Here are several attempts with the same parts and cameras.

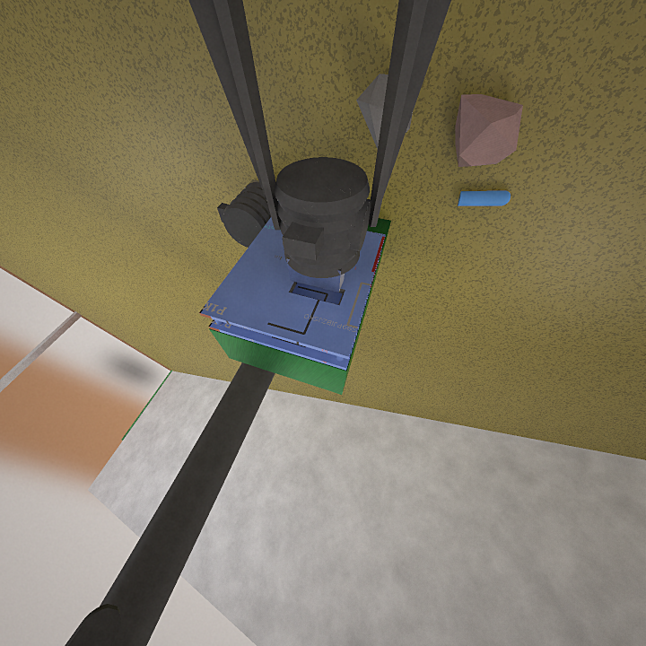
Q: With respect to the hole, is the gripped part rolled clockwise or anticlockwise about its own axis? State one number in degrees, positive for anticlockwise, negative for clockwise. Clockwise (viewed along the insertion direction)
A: 0.0
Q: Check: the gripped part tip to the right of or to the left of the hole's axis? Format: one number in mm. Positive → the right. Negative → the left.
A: 0.1
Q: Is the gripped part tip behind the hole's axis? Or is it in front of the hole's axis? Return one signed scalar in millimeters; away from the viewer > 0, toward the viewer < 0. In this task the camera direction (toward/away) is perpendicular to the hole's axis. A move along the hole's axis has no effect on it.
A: -0.3
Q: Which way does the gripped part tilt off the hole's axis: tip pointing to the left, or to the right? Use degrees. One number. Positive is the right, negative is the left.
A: 0.3
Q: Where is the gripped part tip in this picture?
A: (322, 270)
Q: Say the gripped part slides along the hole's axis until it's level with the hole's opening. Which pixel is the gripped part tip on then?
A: (322, 280)
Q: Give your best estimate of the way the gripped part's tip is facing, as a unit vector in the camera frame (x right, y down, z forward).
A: [0.02, 0.56, 0.83]
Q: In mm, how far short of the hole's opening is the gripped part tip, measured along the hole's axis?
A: 8.7 mm

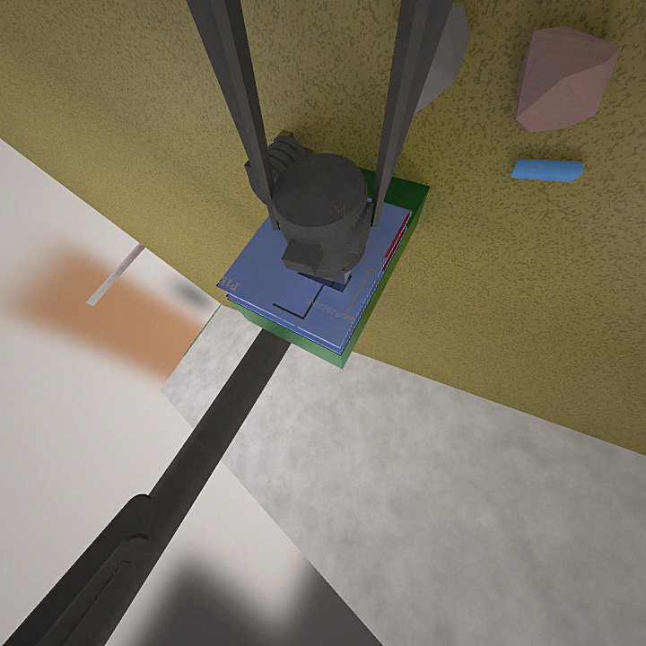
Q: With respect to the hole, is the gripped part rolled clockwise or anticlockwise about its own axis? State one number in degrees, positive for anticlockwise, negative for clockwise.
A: 7.2
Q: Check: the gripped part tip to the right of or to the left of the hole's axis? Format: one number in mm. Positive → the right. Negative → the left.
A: -0.1
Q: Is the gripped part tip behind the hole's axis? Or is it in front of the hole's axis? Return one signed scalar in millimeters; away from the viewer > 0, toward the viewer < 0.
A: 0.4
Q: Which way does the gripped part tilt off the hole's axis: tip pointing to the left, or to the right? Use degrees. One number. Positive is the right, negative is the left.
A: 2.7
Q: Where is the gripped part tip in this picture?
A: (330, 258)
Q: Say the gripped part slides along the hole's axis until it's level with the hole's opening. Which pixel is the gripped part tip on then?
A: (331, 261)
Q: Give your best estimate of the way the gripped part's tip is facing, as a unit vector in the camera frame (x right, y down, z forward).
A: [0.15, 0.29, 0.94]
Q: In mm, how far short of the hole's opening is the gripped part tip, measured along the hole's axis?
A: 3.5 mm

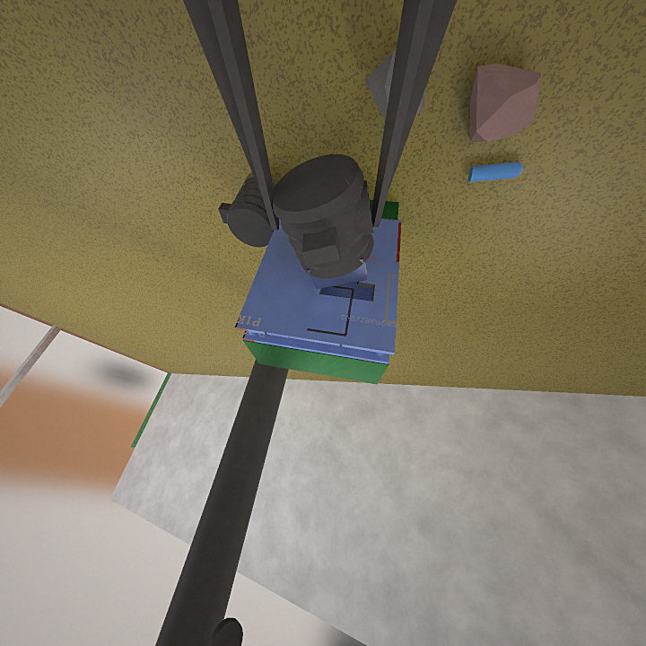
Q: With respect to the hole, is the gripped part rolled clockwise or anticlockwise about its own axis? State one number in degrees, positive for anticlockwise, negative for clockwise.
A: 9.6
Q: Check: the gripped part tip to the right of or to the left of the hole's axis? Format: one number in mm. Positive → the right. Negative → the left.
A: -5.7
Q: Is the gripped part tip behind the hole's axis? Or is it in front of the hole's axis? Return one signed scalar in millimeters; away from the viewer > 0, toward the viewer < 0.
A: 0.4
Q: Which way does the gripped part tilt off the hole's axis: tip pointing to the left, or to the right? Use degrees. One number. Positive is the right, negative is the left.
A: 15.3
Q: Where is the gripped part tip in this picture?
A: (341, 266)
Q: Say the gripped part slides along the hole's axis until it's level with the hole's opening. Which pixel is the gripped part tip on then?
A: (340, 275)
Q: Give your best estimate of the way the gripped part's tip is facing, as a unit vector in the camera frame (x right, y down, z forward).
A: [0.30, 0.49, 0.82]
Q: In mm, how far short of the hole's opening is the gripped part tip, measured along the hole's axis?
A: 8.4 mm

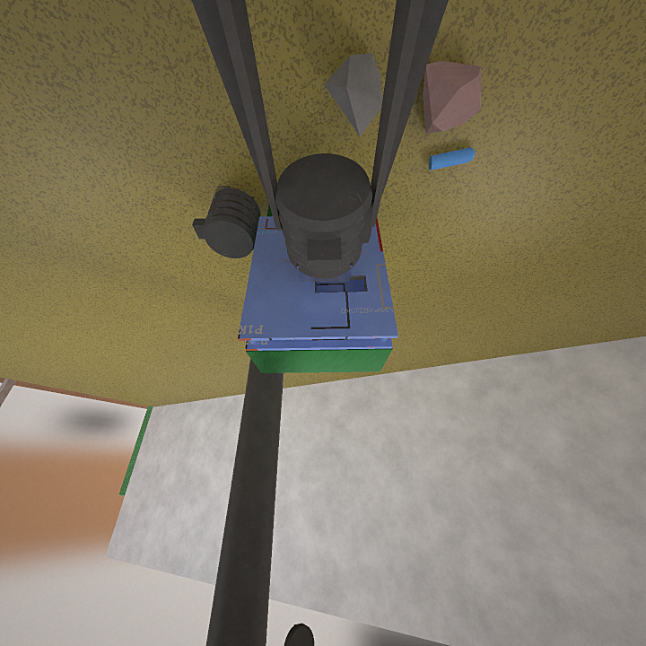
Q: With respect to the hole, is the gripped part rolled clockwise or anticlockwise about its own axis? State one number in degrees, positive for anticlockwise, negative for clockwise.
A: 0.0
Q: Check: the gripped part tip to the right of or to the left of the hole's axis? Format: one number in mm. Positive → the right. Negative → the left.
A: -10.1
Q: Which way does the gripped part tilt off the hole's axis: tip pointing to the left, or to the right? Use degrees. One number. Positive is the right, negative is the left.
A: -0.8
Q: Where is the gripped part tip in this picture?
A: (324, 261)
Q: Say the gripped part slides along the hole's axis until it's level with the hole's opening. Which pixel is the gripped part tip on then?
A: (324, 272)
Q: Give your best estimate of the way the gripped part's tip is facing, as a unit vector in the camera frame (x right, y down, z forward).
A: [0.03, 0.36, 0.93]
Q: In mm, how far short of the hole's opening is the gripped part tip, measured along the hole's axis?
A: 9.6 mm

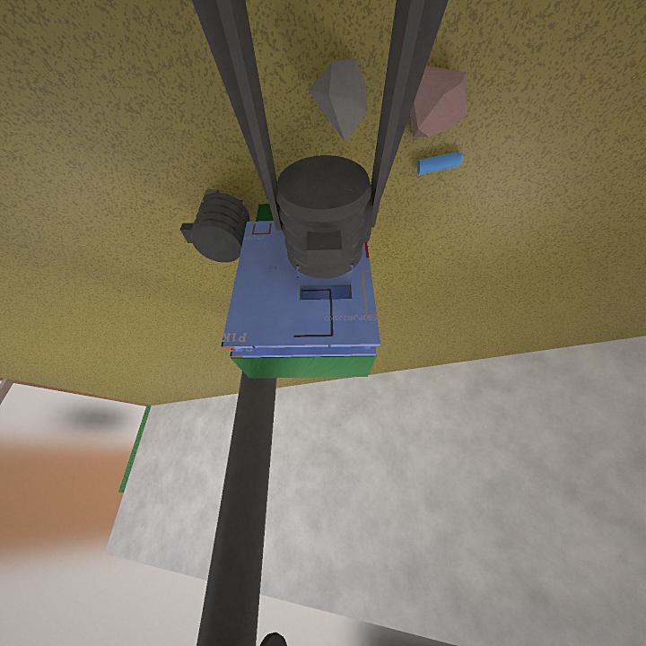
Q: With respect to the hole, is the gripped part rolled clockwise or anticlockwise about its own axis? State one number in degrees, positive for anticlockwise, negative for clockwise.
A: 0.0
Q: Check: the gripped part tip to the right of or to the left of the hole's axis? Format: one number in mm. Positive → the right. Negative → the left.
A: 0.0
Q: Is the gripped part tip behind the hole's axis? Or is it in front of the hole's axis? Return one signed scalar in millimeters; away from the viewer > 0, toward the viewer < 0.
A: 0.0
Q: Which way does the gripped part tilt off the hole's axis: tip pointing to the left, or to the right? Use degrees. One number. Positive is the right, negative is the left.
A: 0.0
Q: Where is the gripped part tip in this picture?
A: (324, 267)
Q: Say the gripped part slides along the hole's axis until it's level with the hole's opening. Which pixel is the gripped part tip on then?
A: (325, 278)
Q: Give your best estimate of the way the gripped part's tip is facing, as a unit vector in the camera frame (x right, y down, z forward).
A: [0.04, 0.48, 0.88]
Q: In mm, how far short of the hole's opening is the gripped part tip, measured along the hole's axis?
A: 11.1 mm

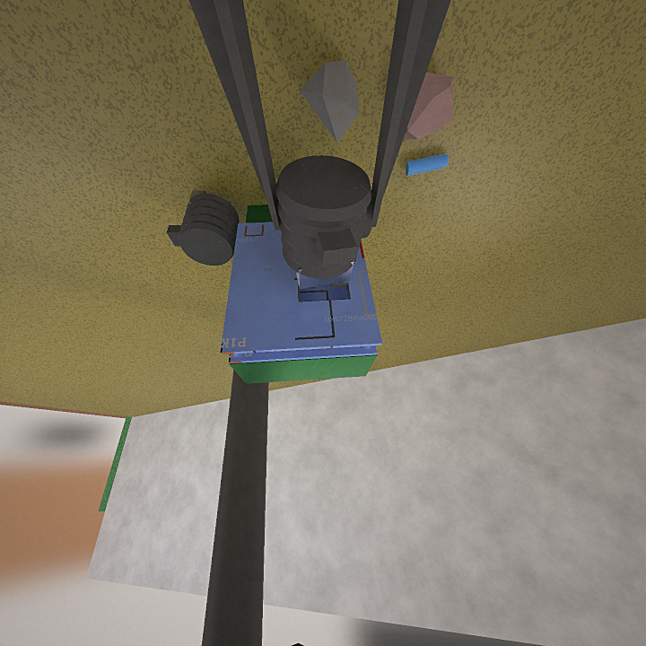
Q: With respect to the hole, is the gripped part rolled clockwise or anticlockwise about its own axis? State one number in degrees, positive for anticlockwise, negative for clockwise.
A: 9.6
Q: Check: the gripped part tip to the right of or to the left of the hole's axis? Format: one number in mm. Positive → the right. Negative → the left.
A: -2.5
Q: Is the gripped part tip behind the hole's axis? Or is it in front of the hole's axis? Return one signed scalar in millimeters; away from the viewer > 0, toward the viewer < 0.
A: 0.9
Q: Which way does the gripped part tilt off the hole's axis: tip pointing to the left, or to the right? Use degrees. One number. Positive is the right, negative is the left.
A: -2.5
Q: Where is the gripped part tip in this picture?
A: (318, 267)
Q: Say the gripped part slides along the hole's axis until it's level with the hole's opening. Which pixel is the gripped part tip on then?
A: (318, 278)
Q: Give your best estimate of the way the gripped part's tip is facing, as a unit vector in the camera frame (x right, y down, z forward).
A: [-0.04, 0.49, 0.87]
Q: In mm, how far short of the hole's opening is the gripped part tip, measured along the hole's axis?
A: 10.8 mm

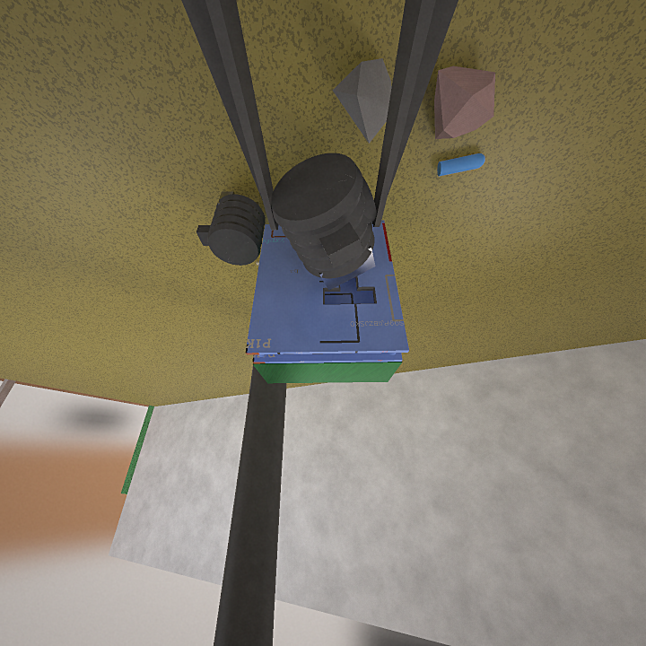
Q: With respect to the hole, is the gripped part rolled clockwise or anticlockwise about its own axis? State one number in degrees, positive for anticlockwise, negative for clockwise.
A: 19.0
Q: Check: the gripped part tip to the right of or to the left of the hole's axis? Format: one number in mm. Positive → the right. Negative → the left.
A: -4.6
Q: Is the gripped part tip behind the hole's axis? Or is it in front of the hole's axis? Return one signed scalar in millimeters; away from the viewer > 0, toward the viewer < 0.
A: 6.0
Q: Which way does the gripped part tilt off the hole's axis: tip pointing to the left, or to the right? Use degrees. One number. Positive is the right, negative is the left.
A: 16.5
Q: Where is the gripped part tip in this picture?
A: (342, 262)
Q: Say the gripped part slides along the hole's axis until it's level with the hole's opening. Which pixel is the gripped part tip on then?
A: (341, 275)
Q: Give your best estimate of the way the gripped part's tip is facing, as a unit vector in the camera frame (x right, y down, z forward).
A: [0.33, 0.39, 0.86]
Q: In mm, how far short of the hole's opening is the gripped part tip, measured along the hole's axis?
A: 12.0 mm

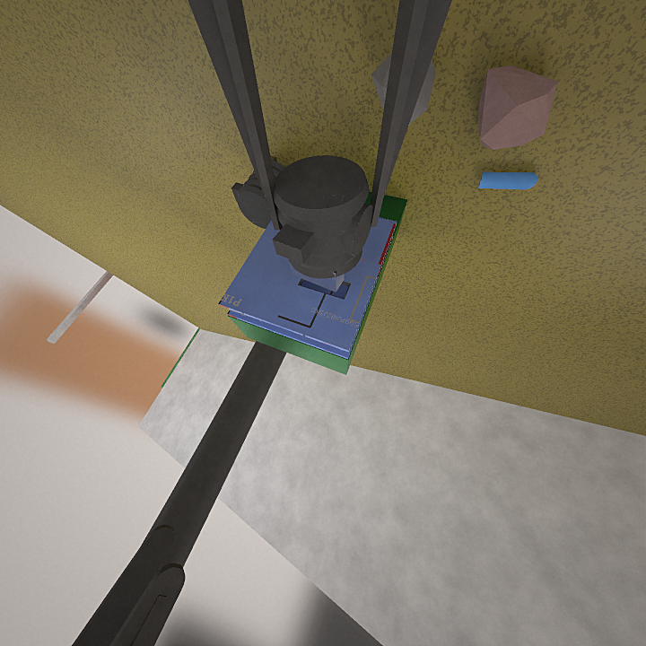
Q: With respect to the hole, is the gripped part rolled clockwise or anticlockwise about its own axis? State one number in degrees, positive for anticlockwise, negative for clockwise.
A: -6.9
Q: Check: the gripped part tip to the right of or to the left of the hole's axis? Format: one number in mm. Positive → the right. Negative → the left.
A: -2.3
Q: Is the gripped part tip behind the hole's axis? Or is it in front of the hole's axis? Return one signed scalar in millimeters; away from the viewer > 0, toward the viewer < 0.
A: -5.6
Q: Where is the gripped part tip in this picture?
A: (325, 267)
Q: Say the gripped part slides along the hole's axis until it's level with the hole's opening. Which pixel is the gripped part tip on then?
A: (326, 279)
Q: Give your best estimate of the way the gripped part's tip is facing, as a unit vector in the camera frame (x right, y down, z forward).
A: [0.07, 0.49, 0.87]
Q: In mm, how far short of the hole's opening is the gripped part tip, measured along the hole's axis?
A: 13.2 mm
